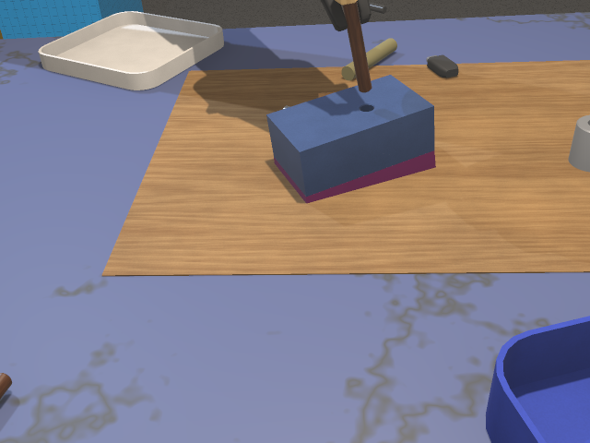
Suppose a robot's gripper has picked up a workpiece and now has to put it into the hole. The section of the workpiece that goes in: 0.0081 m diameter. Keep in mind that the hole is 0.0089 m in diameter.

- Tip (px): (365, 89)
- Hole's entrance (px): (366, 107)
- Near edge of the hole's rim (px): (367, 111)
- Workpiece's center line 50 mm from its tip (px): (351, 13)
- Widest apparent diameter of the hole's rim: 14 px
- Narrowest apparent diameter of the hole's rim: 7 px
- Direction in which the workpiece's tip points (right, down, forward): [0.23, 0.72, 0.66]
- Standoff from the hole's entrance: 12.0 mm
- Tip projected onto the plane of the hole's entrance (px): (366, 107)
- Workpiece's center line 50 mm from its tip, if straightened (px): (359, 8)
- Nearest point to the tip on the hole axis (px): (365, 90)

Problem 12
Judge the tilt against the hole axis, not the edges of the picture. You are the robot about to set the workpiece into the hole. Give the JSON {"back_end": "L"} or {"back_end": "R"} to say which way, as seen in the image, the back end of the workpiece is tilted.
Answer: {"back_end": "L"}

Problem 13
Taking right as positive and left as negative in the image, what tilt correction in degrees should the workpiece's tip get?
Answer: -5°

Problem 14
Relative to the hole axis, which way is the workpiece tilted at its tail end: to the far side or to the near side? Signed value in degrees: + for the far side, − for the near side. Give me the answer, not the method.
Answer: -5

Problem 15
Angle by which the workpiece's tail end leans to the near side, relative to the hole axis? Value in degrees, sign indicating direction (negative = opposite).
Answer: 5

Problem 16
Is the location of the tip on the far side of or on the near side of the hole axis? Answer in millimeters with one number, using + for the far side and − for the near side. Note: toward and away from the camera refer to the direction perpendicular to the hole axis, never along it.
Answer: 0.7
